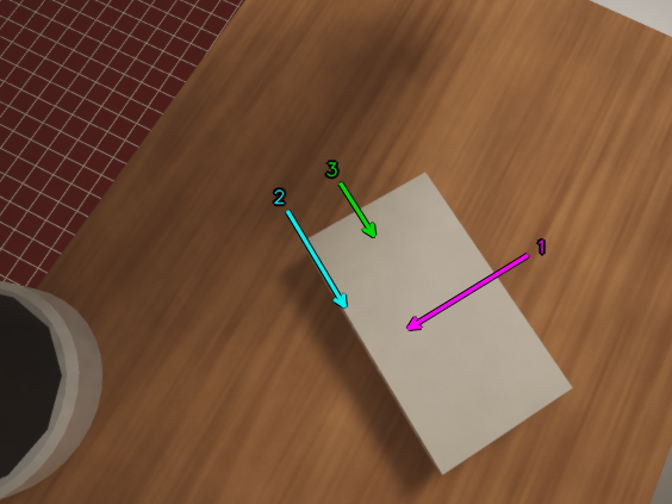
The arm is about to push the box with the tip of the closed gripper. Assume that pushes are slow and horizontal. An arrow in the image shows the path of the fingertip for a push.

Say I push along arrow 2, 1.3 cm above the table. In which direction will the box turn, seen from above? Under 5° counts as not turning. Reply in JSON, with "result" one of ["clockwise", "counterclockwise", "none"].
{"result": "counterclockwise"}
